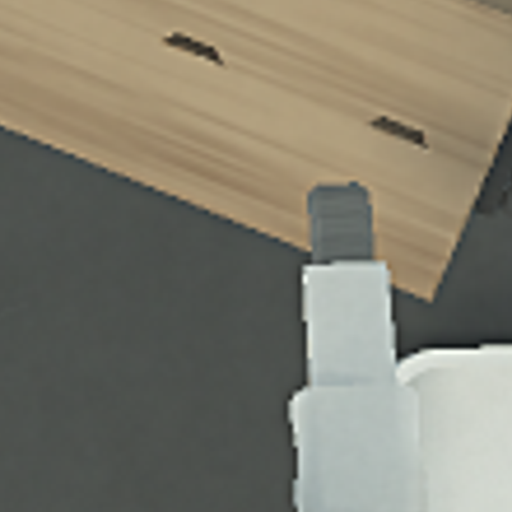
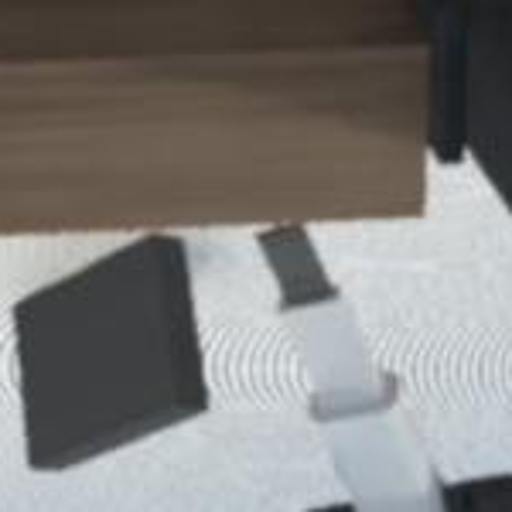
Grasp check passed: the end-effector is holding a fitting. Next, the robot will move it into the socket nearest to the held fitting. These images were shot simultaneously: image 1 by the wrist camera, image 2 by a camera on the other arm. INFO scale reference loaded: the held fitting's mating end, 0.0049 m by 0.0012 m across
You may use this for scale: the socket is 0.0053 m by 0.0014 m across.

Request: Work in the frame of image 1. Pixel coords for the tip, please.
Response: (338, 187)
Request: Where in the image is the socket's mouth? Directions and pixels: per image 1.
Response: (399, 131)
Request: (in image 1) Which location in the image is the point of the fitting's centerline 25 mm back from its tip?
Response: (358, 456)
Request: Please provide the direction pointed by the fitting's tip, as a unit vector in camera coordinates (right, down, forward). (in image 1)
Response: [-0.03, -0.83, 0.56]
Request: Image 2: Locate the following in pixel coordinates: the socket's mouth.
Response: (305, 145)
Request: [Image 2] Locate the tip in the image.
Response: (277, 230)
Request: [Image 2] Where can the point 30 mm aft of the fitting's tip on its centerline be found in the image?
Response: (385, 465)
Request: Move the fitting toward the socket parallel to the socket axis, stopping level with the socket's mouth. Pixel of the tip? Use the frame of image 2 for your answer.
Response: (277, 146)
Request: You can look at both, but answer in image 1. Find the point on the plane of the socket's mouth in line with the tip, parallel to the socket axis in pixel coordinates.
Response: (369, 120)
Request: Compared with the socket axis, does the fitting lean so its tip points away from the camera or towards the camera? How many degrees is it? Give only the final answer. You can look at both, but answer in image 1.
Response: towards, 4 degrees
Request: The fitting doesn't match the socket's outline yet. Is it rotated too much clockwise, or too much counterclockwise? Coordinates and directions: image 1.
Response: It's rotated too much counterclockwise.
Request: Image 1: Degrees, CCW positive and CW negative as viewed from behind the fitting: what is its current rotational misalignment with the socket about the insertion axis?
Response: 13°
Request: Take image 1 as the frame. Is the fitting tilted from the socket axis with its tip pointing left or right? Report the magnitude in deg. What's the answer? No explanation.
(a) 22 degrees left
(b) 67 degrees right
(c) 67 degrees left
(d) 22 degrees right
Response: a
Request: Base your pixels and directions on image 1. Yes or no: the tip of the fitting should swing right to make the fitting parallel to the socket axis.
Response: yes
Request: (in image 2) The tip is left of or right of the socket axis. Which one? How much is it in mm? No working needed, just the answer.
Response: left, 2.6 mm
